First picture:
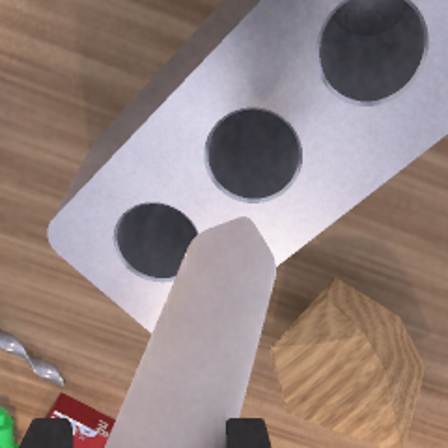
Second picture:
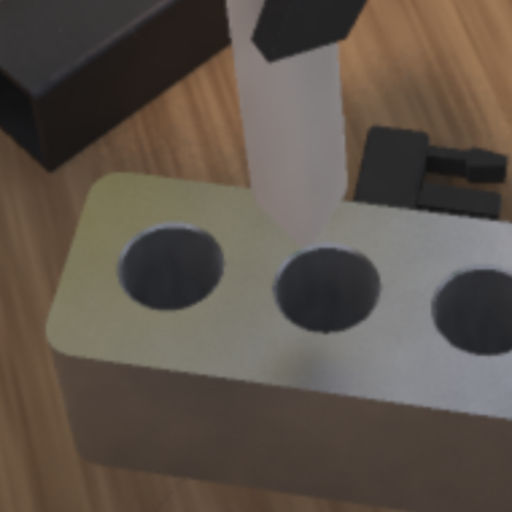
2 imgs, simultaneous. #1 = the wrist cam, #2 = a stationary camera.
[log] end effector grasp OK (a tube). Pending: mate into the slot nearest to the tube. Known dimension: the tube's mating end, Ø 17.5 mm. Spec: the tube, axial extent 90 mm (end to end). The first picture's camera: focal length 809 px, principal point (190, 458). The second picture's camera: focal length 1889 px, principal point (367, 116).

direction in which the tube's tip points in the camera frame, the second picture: [0.04, 0.67, 0.74]
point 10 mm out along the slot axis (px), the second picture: (325, 258)
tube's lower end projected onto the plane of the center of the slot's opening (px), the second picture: (308, 300)
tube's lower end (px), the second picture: (305, 237)
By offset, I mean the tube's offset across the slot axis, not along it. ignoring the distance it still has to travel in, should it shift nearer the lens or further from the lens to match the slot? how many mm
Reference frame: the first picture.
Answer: nearer the lens, 4.5 mm
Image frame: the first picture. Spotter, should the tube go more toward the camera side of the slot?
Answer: Yes
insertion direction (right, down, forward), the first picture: [0.15, -0.70, 0.70]
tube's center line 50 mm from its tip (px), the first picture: (192, 381)
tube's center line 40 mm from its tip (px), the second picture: (290, 92)
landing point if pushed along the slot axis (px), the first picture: (253, 177)
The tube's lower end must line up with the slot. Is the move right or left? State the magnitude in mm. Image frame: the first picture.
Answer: left, 1.1 mm
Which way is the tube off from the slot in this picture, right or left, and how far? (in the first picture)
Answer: Right, 1.1 mm
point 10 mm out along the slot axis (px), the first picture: (248, 178)
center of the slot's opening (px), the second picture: (326, 287)
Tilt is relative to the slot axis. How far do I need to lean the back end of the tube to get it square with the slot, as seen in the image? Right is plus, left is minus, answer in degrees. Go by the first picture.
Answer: 4°
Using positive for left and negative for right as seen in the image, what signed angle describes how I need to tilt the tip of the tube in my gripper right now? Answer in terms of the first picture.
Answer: 4°
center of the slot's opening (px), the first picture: (252, 157)
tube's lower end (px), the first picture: (244, 226)
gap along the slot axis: 21.4 mm
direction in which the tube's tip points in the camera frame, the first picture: [0.21, -0.69, 0.69]
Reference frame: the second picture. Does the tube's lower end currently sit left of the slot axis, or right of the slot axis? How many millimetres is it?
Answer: left, 3.7 mm
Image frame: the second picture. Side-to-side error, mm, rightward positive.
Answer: -3.7 mm
